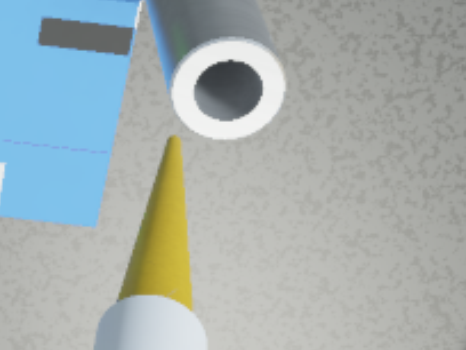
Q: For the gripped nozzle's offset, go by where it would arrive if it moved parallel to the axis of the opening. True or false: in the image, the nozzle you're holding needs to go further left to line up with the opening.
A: False

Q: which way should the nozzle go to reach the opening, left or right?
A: right

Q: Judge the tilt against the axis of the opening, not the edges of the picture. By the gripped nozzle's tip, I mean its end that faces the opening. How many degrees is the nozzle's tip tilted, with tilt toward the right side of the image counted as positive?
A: 10°
